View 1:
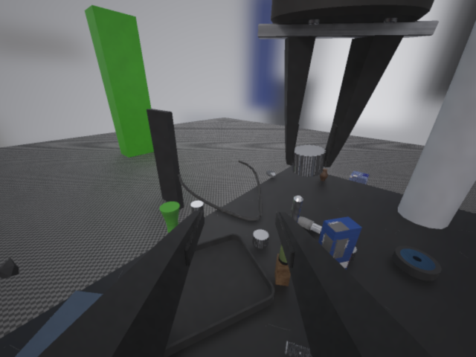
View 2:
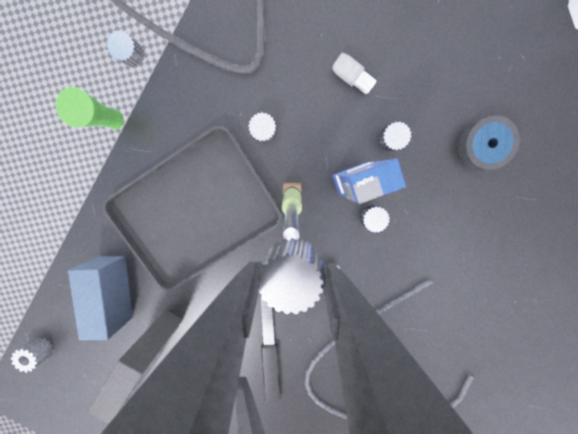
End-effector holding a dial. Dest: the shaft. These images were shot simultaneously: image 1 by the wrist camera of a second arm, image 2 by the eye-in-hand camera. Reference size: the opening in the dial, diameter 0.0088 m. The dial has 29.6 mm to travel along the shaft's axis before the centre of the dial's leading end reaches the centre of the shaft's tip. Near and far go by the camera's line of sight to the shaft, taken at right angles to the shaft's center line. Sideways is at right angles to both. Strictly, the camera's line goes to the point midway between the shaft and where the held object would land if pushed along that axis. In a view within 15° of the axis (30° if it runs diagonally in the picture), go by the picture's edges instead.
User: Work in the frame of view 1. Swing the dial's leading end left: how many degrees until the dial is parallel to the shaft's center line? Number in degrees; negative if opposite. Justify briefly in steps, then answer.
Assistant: Leading end at (306, 169)
10 mm back along its center line: (307, 158)
If it were straight, that would be at (309, 159)
The difference has a component of 1.4 px left
At about 1.32 px/mm, that's 1.4 / 1.32 = 1.1 mm
Its tail end leans asin(1.1 / 10) = 6° that way, so its leading end points right
Answer: 6
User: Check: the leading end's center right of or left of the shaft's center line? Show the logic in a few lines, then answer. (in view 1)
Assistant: Leading end at (306, 169), shaft at (298, 197)
Gap along the axis ≈ 29.6 mm
Pushed straight on, it lands at (300, 197)
Its miss has a component of 1.7 px right
Scale that way ≈ 1.15 px/mm
Offset = 1.7 / 1.15 = 1.5 mm
Answer: Right
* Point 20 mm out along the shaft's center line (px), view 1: (302, 179)
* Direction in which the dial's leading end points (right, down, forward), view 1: [0.09, 0.87, 0.49]
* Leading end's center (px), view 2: (293, 264)
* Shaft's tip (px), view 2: (291, 237)
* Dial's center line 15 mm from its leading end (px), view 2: (290, 281)
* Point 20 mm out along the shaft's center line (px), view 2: (290, 253)
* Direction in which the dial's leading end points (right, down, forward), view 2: [0.11, -0.25, 0.96]
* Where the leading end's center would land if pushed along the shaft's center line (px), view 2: (293, 237)
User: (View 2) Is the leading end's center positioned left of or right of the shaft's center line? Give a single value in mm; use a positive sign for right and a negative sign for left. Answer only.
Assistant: 1.4
